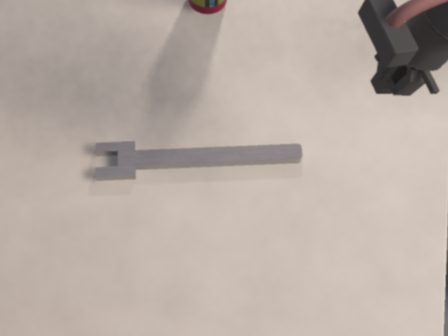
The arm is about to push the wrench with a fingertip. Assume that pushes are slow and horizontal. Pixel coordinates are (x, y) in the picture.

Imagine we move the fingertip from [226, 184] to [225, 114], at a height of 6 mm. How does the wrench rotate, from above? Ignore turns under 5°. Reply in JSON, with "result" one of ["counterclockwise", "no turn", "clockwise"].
{"result": "counterclockwise"}
